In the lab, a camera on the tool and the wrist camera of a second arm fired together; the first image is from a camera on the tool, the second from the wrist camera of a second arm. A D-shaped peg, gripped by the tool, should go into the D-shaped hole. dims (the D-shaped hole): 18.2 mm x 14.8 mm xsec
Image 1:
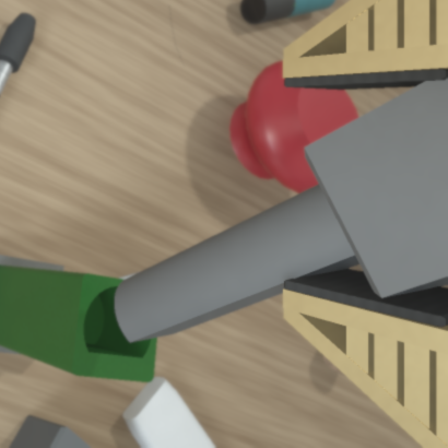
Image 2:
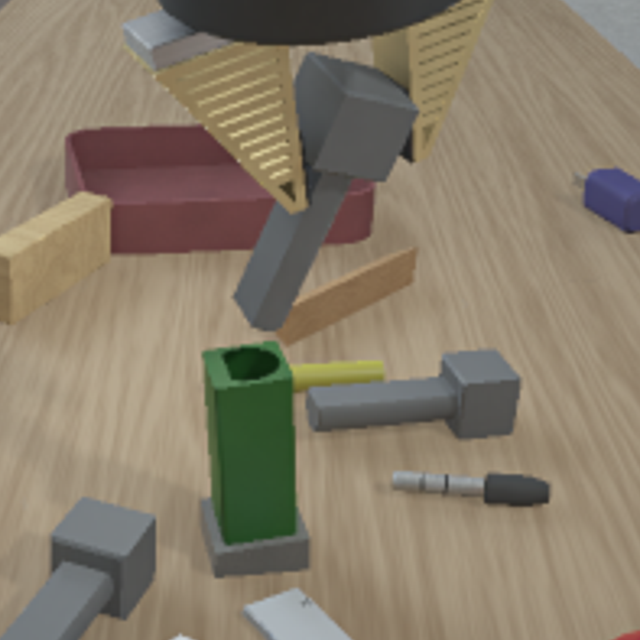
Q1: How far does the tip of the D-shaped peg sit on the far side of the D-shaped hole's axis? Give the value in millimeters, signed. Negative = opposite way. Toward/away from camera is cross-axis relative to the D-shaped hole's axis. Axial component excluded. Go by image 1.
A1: -3.5

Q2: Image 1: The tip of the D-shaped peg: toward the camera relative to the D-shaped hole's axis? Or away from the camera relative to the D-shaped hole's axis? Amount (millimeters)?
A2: Toward, 3.5 mm

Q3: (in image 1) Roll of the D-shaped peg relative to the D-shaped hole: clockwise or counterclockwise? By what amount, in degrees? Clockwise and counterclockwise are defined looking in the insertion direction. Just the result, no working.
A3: Counterclockwise, 13°

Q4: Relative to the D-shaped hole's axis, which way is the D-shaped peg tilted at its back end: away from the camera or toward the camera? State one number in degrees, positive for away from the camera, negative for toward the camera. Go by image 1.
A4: 7

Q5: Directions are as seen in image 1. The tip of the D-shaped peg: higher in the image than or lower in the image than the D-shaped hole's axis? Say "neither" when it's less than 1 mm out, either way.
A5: Higher

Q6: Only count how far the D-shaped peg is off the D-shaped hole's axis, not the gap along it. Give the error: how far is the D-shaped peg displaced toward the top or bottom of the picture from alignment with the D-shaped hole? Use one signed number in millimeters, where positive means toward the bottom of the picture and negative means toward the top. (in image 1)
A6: -3.5 mm

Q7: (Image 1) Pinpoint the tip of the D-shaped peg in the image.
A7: (143, 316)

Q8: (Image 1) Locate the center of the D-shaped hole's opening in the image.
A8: (118, 328)

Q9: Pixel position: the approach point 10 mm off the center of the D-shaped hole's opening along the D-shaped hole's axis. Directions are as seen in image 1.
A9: (146, 334)

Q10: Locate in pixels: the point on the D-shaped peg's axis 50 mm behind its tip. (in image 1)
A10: (375, 218)

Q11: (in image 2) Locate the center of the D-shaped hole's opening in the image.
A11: (246, 363)

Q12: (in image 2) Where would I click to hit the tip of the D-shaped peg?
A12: (255, 314)

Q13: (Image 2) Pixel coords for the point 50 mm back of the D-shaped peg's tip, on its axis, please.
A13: (330, 153)

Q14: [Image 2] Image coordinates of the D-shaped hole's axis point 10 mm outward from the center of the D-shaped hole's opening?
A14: (245, 331)

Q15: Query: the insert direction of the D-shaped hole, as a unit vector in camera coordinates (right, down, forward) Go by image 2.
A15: [0.08, 0.92, 0.38]

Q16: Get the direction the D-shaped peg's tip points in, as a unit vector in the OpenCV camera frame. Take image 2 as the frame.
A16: [-0.34, 0.84, 0.43]

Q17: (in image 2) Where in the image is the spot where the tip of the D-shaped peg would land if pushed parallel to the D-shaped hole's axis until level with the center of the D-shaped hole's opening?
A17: (257, 356)

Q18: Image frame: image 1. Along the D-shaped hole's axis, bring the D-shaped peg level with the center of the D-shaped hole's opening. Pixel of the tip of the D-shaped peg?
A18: (107, 309)

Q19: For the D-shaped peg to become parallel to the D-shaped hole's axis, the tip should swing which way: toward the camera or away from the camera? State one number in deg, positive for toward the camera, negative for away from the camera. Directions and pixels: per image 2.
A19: 4
